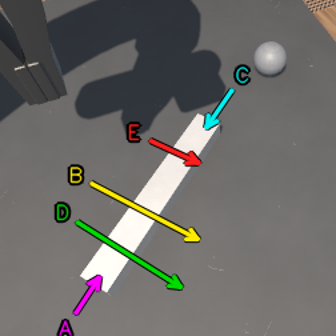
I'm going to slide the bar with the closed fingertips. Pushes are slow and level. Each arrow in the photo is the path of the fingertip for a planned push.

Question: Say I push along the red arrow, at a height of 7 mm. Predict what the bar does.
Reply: It slides, and turns clockwise by about 25° (seen from above).
